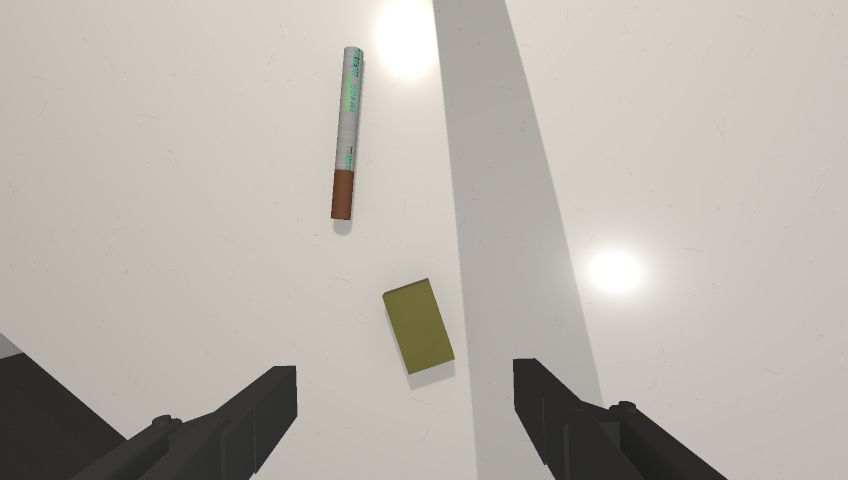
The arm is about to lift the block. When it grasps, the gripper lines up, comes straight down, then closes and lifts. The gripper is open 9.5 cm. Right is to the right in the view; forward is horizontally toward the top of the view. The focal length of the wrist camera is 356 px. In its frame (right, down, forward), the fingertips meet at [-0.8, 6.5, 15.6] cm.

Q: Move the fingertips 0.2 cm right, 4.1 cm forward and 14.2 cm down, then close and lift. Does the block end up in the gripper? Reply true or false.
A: false

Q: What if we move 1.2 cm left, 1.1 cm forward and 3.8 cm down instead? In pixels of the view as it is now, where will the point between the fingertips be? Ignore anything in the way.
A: [386, 338]

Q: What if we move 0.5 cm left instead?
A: [393, 387]

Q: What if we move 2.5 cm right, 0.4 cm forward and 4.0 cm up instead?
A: [475, 427]
